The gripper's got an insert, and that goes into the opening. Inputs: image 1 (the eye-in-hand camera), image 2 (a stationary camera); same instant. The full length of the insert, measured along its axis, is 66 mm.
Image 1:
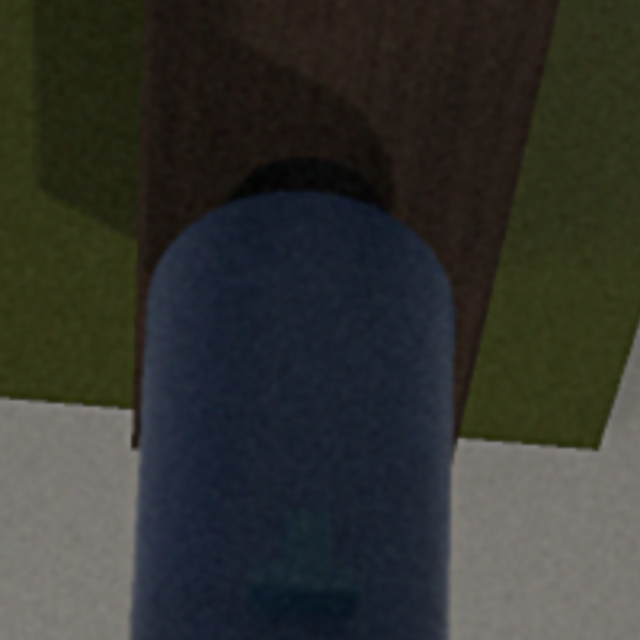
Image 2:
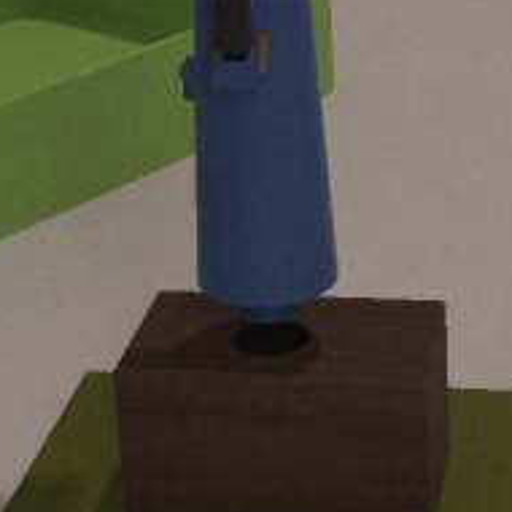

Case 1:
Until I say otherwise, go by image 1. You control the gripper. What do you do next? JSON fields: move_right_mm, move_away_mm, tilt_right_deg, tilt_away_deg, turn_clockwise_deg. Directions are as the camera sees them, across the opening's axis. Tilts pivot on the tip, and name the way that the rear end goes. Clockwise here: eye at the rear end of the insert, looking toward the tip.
{"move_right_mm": 0.1, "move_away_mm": -0.1, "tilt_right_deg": 0, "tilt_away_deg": 0, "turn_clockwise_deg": 0}
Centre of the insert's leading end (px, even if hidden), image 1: (302, 268)
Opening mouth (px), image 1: (304, 227)
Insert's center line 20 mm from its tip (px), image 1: (295, 463)
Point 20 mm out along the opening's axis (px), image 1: (298, 410)
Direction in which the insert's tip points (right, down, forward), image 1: [0.00, -0.74, 0.67]
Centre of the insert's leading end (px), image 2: (269, 309)
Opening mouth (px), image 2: (271, 336)
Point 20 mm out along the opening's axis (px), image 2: (264, 218)
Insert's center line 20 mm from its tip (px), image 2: (263, 189)
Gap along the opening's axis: 5 mm
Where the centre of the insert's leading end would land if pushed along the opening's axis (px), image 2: (271, 336)
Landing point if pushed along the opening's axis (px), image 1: (304, 228)
